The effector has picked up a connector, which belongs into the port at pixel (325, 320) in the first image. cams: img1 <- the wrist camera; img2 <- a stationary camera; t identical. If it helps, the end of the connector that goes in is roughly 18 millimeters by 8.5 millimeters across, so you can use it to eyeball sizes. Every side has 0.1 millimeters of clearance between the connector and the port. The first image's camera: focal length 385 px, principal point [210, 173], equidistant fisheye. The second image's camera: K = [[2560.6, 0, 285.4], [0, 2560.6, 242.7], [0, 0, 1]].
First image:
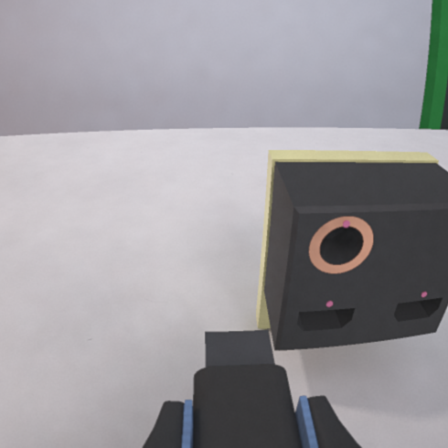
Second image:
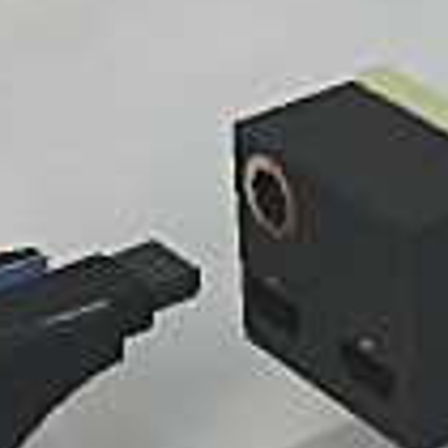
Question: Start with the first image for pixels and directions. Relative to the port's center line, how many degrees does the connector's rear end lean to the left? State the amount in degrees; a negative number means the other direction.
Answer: -1
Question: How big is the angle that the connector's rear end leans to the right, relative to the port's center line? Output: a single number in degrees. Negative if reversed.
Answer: 1
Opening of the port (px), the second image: [276, 309]
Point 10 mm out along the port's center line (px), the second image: [238, 325]
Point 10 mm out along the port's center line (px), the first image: [332, 343]
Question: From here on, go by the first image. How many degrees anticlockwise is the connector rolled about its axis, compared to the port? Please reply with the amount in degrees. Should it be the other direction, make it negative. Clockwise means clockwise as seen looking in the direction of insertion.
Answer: 0
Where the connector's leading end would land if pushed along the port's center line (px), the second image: [203, 259]
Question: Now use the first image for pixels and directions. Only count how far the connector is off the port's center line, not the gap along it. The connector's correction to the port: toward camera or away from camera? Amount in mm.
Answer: Away from camera, 7 mm.
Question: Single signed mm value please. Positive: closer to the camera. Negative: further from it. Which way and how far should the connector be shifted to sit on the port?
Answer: -7
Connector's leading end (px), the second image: [178, 269]
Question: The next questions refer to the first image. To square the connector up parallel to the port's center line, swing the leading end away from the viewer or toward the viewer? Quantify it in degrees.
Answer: Toward, 1°
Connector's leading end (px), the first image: [236, 340]
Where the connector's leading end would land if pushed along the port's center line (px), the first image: [235, 324]
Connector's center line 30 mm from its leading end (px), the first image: [244, 427]
